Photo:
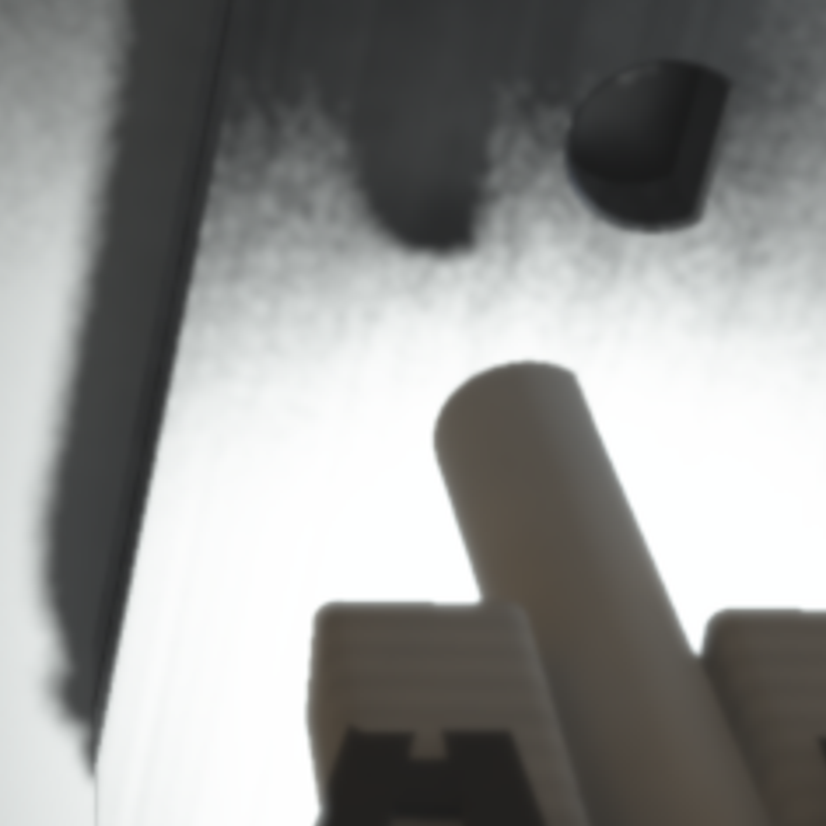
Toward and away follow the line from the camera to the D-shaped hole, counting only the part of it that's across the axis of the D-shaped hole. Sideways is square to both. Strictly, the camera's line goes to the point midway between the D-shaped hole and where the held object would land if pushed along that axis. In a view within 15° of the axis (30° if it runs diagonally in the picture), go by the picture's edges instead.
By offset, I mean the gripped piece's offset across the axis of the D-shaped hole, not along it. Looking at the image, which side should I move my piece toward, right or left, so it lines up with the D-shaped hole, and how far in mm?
Right, 11.4 mm
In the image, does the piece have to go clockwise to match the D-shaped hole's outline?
Yes.
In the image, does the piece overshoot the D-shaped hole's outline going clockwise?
No.
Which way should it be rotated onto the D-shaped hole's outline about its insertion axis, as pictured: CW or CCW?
CW
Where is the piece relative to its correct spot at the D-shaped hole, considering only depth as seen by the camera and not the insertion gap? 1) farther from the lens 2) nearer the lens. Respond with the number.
1
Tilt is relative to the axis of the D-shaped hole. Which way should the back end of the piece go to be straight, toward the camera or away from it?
Toward the camera, by 5°.
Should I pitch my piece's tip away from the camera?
Yes.
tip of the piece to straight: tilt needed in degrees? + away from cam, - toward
+5°
